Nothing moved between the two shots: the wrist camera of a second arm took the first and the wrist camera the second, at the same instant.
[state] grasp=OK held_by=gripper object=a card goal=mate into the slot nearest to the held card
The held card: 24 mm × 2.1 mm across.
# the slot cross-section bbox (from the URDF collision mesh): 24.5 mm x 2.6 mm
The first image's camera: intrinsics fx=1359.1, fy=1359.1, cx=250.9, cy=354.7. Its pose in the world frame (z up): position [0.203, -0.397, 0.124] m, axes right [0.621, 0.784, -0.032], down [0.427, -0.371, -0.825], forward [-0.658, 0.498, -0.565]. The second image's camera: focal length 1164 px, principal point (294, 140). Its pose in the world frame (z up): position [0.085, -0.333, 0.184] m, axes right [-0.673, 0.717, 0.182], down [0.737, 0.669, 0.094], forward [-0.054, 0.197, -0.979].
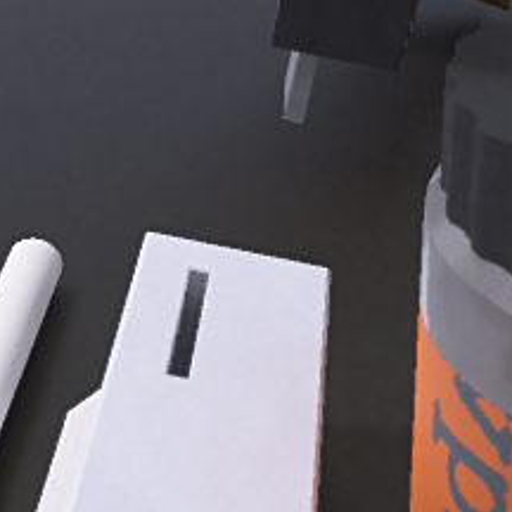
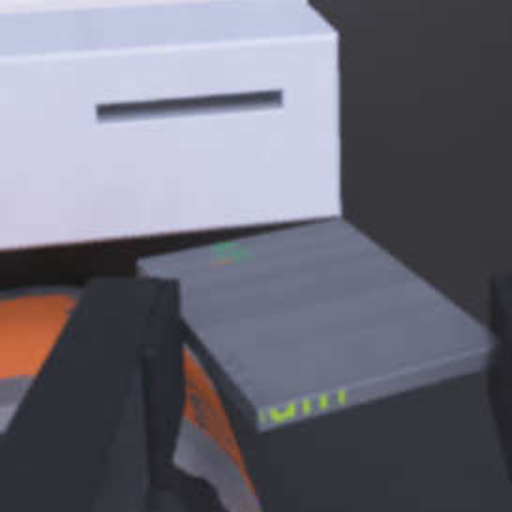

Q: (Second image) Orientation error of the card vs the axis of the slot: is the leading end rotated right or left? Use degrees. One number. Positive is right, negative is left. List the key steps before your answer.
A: Leading end at (242, 246)
30 mm back along its center line: (376, 375)
If it were straight, that would be at (296, 385)
The difference has a component of 78.8 px right
At about 11.68 px/mm, that's 78.8 / 11.68 = 6.7 mm
Its tail end leans asin(6.7 / 30) = 13° that way, so its leading end points left
Answer: -13

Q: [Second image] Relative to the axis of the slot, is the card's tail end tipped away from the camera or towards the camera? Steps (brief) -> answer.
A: Leading end at (242, 246)
30 mm back along its center line: (376, 375)
If it were straight, that would be at (296, 385)
The difference has a component of 26.4 px away from the camera
At about 10.09 px/mm, that's 26.4 / 10.09 = 2.6 mm
Its tail end leans asin(2.6 / 30) = 5° that way, so its leading end points towards the camera
Answer: Away

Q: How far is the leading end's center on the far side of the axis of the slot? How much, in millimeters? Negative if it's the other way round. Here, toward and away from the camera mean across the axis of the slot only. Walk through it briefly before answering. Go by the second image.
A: The second image: leading end at (242, 246), slot at (191, 107)
The first image: leading end at (293, 101), slot at (189, 319)
Let g be the gap along the axis, d the offset away from the second image's camera, and s the offset to the right in the second image
s ≈ -0.2 mm
In the second image it looks 16.0 mm out along the axis: 0.3 g + 0.95 d = 16.0
In the first image it looks 26.8 mm out along the axis: 0.83 g + 0.16 d + 0.53 s = 26.8
Solving: g = 31.1 mm, d = 7.0 mm
Answer: 7.0
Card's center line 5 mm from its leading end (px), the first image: (303, 58)
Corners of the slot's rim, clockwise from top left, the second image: (96, 105), (282, 90), (283, 109), (97, 125)
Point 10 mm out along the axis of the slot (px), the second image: (200, 130)
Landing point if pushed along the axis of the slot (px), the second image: (207, 155)
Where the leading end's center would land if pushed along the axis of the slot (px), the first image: (243, 322)
